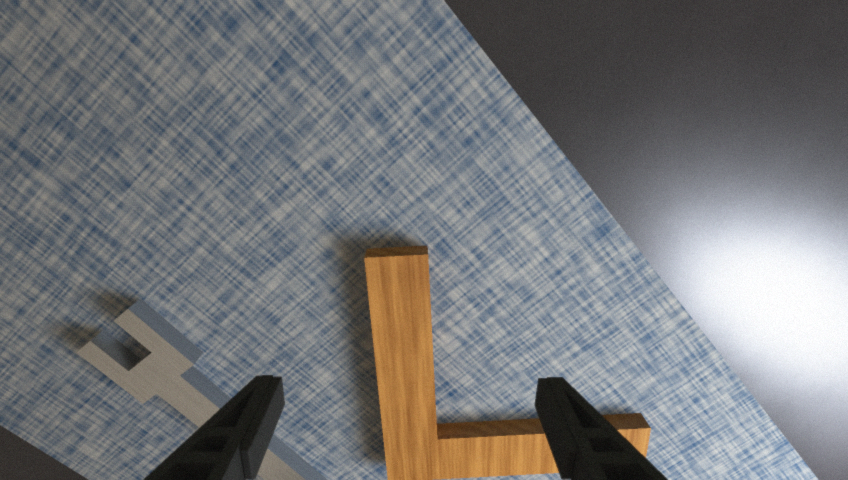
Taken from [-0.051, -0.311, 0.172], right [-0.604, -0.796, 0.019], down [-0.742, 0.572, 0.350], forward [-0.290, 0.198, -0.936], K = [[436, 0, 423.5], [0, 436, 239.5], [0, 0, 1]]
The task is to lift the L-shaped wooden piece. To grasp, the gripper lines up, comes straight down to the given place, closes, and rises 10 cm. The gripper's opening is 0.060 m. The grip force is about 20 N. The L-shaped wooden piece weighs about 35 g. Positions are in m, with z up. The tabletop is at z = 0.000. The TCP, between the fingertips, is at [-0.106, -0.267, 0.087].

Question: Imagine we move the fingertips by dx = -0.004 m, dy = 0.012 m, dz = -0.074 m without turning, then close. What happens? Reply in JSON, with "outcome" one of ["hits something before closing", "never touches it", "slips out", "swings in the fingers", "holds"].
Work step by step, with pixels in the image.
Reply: Open fingertips: [320, 289] and [468, 290]
Their height above the table: 0.013 m
Way in: clear.
Between the pads: nothing. They close 0.003 m short of it.
Answer: {"outcome": "never touches it"}

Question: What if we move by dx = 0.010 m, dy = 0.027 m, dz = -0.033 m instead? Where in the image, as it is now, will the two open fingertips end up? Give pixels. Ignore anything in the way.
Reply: [229, 341] and [420, 342]

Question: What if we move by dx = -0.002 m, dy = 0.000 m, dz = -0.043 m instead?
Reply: [324, 305] and [504, 307]
